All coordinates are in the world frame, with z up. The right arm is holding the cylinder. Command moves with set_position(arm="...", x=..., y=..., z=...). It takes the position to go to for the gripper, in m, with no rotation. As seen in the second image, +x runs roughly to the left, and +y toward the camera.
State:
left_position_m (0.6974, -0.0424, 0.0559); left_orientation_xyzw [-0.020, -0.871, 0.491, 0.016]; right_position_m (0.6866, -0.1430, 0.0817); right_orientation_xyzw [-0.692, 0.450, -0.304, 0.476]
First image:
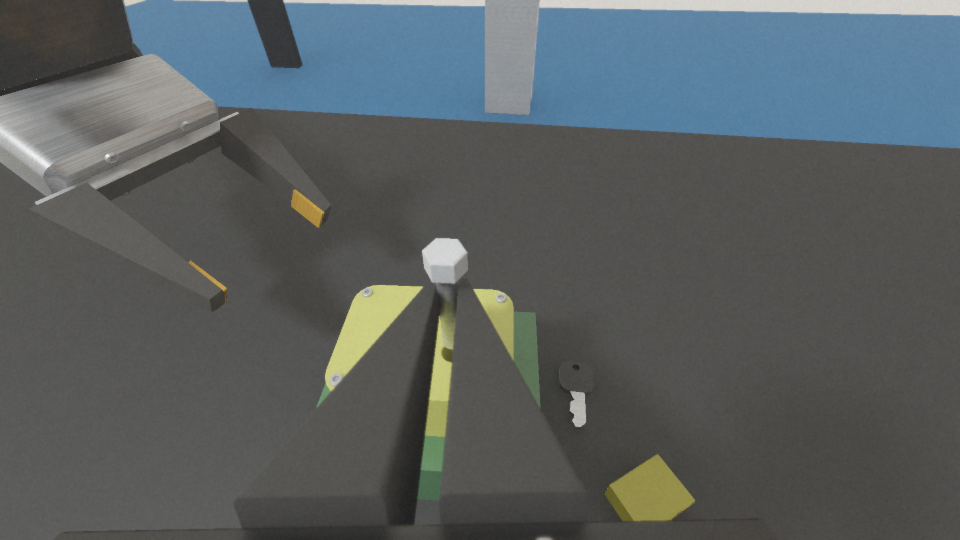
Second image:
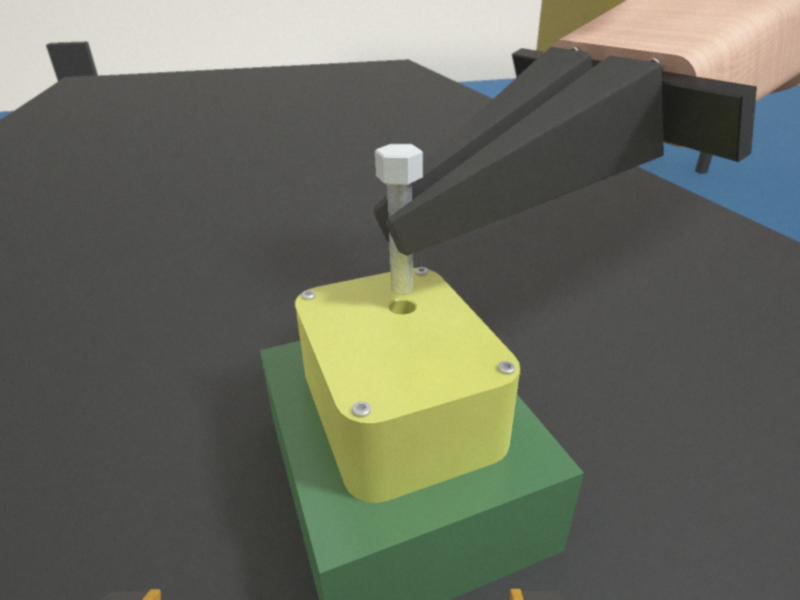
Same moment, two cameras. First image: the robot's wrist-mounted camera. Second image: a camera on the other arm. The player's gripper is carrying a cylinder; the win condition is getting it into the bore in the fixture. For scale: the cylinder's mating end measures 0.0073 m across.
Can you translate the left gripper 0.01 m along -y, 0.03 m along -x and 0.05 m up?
set_position(arm="left", x=0.6674, y=-0.0524, z=0.1059)
